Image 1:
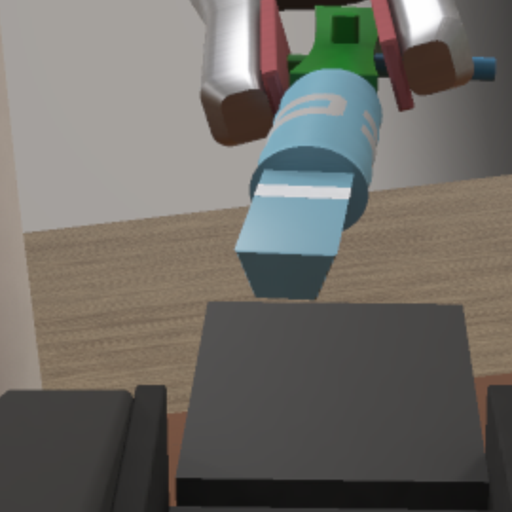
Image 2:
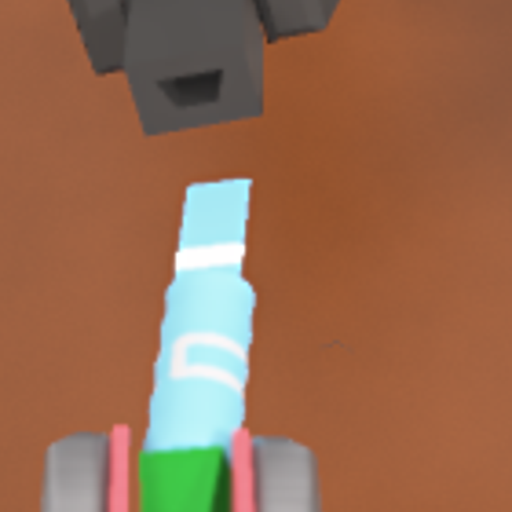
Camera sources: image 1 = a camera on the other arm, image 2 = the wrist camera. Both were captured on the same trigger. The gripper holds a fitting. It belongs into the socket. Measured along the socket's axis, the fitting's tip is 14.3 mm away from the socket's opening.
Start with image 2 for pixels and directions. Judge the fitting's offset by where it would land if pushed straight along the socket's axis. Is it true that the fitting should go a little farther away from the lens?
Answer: No
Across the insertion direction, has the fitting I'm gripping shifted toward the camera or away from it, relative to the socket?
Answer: It has shifted away from the camera.
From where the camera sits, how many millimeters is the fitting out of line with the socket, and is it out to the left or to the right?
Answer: 3.1 mm, to the right
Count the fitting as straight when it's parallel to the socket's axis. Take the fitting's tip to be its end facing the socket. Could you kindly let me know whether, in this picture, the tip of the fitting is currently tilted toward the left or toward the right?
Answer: The tip is tilted toward the right.
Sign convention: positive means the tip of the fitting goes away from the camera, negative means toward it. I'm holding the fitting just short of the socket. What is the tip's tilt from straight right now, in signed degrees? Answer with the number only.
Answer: -4
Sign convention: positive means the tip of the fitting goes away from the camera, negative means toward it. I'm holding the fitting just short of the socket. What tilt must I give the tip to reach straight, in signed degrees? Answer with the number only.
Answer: 4
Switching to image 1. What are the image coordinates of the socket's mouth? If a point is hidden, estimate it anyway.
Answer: [334, 384]
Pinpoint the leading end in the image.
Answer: [285, 276]
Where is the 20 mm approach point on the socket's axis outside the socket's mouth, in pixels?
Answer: [337, 207]
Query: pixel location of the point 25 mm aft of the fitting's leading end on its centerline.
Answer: [325, 132]
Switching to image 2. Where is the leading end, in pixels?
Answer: [222, 193]
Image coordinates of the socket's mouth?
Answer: [193, 90]
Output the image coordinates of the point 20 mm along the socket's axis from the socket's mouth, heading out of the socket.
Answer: [185, 225]
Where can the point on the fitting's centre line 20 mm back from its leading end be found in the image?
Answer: [202, 360]
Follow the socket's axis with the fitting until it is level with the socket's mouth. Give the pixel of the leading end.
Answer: [226, 99]
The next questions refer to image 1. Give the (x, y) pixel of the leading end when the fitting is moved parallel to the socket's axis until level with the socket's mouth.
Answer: [273, 415]
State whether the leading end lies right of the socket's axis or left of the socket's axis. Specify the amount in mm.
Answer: 2.7 mm left
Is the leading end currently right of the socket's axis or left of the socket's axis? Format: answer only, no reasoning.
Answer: left
